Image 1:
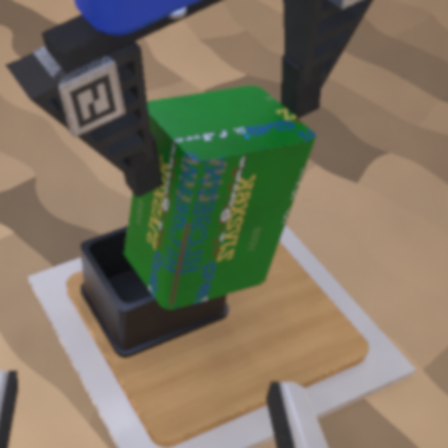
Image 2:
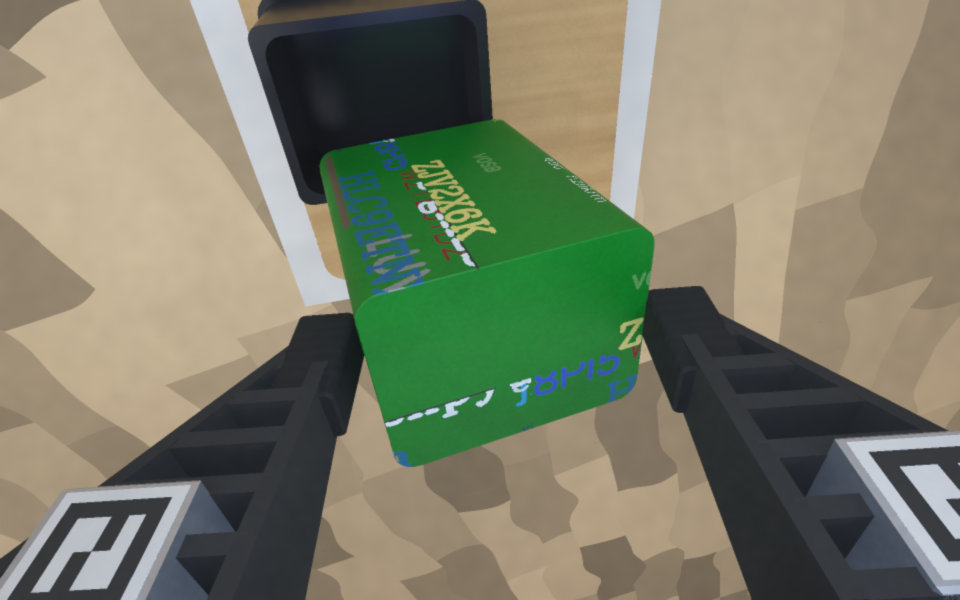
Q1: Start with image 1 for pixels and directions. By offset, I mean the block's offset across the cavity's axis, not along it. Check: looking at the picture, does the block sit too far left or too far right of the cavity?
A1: Too far right
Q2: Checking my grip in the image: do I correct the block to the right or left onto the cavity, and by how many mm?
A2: Left, 17.4 mm
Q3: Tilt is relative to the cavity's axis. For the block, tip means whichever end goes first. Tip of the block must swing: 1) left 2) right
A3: 2
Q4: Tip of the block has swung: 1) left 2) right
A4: 1
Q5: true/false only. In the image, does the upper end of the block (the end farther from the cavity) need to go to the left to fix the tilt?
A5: true
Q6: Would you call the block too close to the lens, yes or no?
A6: Yes
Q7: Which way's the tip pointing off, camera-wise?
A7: Toward the camera.
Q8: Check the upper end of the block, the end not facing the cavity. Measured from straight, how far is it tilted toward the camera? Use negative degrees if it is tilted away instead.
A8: -7°
